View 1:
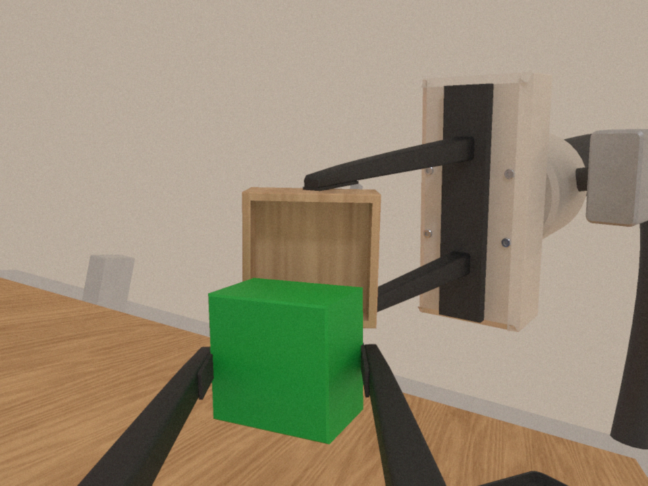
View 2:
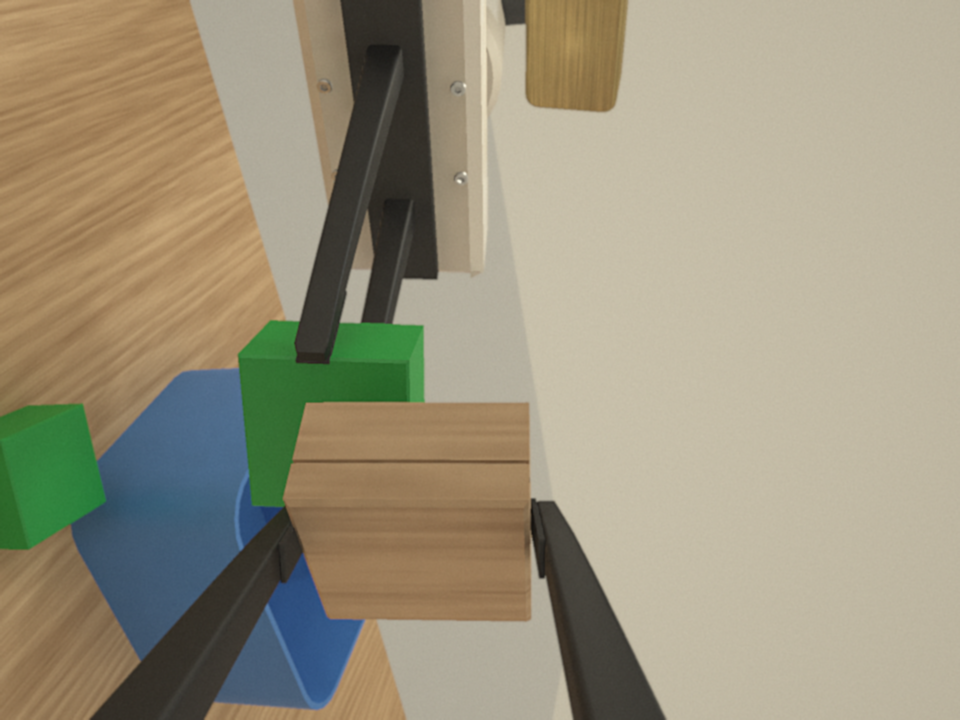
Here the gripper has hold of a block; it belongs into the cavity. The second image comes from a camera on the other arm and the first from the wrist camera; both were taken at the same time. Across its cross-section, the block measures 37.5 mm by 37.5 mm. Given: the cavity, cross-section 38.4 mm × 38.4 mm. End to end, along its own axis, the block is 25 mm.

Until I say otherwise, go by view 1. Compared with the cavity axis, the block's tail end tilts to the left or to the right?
Left
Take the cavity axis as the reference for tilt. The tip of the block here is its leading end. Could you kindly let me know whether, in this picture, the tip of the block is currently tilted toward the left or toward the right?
The tip is tilted toward the right.
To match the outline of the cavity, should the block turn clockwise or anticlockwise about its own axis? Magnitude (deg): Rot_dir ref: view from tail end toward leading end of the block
2 deg clockwise
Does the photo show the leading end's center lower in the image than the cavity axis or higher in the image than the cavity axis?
Lower
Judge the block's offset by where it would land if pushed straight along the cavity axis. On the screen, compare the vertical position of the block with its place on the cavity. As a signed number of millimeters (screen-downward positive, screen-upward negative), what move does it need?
-23.4 mm
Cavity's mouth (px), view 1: (310,261)
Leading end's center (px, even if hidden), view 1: (307,340)
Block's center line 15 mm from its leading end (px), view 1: (283,355)
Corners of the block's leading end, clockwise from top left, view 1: (256,279), (361,288), (362,406), (259,387)
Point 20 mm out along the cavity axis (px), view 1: (308,275)
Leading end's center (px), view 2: (326,437)
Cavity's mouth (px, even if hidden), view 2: (427,468)
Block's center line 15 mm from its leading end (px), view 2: (341,409)
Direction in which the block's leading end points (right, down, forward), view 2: [-0.07, 0.35, -0.93]
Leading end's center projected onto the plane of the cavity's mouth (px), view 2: (319,469)
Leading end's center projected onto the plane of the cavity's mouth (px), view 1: (308,332)
